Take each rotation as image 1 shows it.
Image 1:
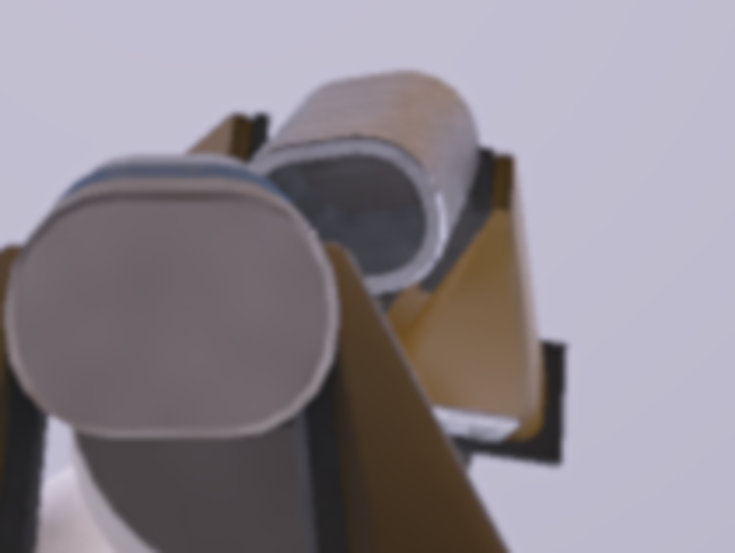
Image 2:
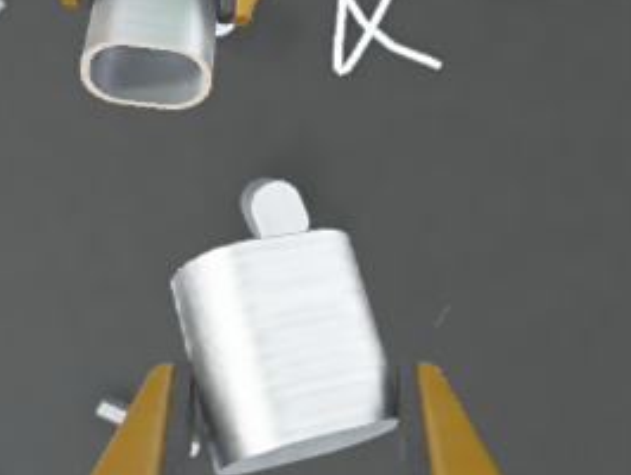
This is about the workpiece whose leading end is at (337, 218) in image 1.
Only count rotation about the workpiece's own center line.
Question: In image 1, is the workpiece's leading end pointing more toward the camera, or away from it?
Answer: Toward
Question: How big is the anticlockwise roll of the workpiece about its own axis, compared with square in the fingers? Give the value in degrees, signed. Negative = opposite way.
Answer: 23
